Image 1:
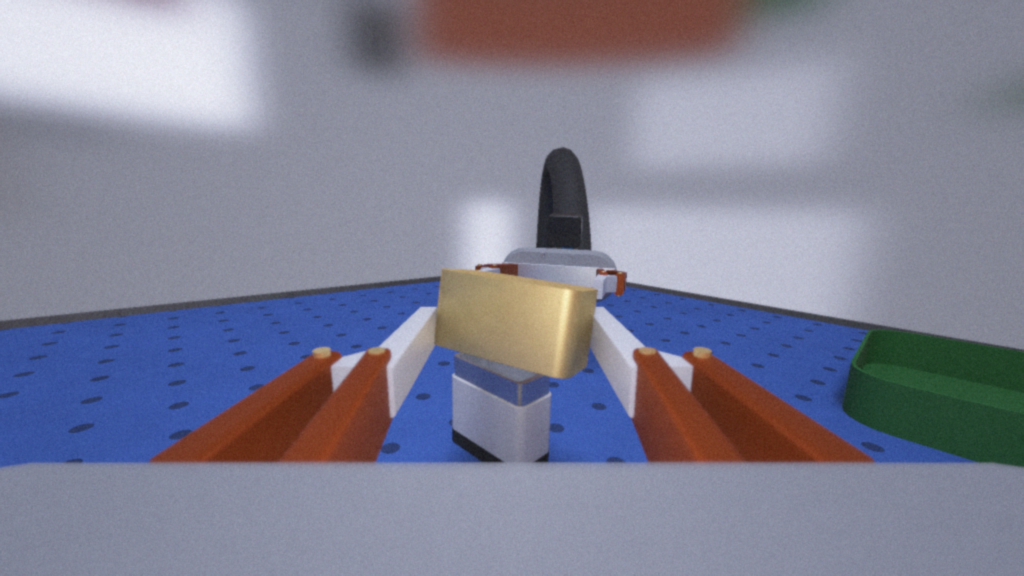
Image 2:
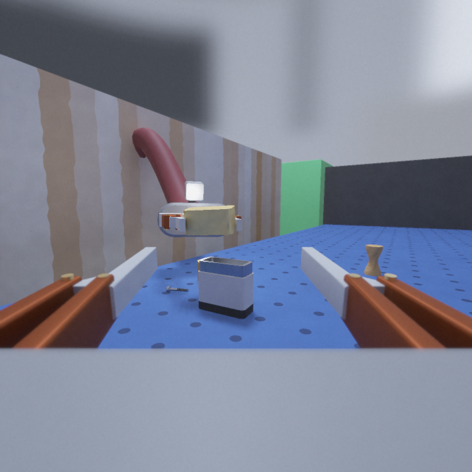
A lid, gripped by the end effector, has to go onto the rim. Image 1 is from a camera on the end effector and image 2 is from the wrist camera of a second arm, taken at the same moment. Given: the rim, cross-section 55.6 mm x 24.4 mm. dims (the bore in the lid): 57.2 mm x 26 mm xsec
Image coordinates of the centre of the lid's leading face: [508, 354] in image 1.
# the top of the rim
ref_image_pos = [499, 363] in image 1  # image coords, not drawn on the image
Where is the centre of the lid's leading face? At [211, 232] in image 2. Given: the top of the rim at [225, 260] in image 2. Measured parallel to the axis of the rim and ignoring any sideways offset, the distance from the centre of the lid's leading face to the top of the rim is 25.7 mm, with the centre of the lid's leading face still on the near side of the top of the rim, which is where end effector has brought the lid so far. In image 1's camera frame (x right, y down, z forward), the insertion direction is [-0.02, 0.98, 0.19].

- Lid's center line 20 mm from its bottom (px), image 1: [514, 305]
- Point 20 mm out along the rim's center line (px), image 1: [500, 328]
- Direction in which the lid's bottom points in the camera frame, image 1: [-0.12, 0.99, 0.09]
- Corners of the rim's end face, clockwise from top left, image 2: [197, 260], [210, 256], [253, 261], [243, 266]
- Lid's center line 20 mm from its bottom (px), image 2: [210, 216]
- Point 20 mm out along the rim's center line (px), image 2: [225, 242]
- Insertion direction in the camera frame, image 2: [0.00, 0.99, 0.12]
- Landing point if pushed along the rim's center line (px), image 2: [211, 252]
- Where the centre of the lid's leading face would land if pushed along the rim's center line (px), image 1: [507, 411]
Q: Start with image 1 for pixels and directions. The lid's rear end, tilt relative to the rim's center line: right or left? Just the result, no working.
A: Right
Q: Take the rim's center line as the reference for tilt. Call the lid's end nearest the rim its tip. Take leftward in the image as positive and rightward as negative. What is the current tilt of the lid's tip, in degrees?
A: 6°
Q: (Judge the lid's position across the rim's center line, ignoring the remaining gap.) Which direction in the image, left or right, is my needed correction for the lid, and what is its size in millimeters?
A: Left, 4.1 mm
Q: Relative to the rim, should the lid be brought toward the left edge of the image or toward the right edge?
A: It should be brought toward the left edge.
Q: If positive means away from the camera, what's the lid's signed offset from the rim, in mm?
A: -53.6 mm
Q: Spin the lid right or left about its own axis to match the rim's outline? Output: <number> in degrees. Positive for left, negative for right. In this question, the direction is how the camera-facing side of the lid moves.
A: 17
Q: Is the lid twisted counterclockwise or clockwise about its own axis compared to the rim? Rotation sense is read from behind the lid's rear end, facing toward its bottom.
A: Counterclockwise
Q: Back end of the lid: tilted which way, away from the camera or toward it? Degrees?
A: Away from the camera, 6°
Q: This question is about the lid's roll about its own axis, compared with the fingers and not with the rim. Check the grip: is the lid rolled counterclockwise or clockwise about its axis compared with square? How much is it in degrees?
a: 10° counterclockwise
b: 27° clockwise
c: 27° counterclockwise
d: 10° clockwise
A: b
